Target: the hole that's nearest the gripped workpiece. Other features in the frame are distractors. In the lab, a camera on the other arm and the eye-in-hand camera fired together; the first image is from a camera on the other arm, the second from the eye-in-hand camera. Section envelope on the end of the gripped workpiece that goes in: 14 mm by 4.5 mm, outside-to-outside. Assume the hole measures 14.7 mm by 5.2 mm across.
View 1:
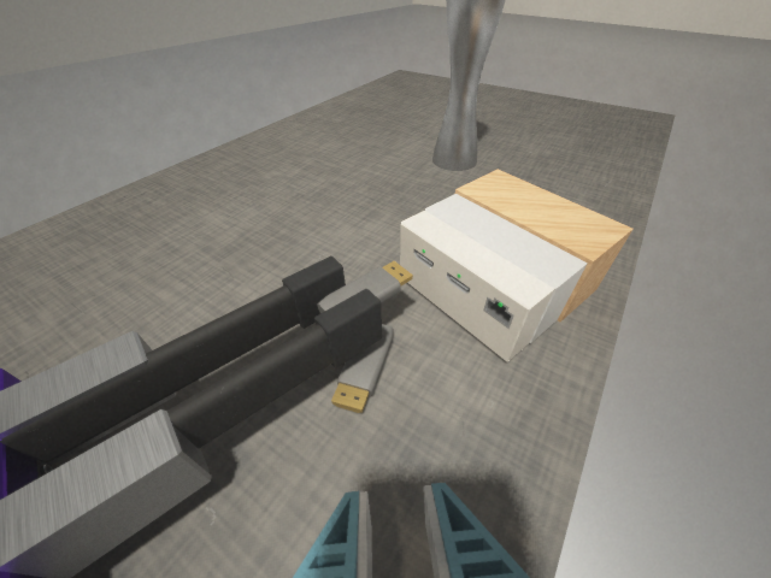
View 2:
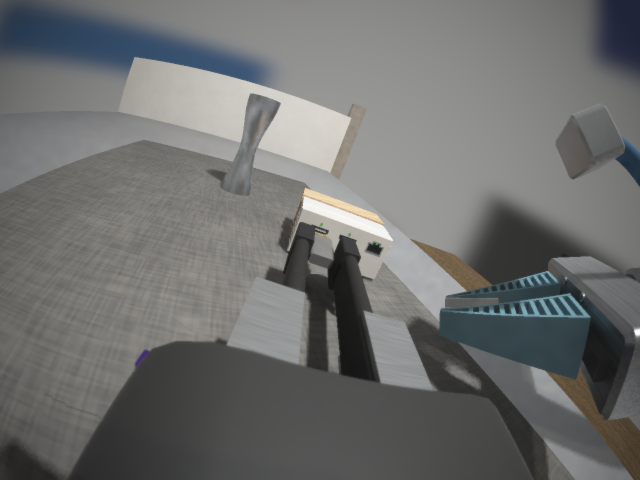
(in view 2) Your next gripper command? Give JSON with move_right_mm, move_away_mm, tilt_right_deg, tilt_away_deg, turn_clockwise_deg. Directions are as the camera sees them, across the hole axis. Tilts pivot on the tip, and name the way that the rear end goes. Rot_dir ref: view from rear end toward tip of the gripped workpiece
{"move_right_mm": -0.1, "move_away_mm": -0.2, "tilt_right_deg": -1, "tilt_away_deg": 0, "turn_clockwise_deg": 0}

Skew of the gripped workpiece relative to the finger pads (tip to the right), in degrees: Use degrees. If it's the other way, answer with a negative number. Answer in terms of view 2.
-1

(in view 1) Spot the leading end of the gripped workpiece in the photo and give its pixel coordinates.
(403, 270)

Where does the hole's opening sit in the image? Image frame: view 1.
(423, 259)

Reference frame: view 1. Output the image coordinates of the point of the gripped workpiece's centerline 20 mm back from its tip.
(372, 289)

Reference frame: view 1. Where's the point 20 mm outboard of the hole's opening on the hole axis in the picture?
(393, 276)

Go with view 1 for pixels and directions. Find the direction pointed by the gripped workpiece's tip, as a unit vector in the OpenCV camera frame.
[0.76, -0.47, 0.44]

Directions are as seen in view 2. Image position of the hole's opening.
(319, 230)

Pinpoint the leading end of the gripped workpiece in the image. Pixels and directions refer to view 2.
(319, 236)

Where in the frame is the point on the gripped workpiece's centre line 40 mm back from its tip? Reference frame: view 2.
(320, 257)

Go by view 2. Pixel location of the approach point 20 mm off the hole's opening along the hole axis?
(319, 238)

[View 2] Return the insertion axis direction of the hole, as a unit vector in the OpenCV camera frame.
[-0.01, -0.33, 0.94]

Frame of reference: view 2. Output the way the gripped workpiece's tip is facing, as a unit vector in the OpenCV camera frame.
[-0.02, -0.34, 0.94]

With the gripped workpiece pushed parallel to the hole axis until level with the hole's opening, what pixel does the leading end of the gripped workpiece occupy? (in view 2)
(319, 230)

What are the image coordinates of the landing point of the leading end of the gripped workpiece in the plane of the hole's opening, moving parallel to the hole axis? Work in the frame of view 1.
(423, 259)

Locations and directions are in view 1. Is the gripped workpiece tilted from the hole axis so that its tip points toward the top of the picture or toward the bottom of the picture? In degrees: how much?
0 degrees
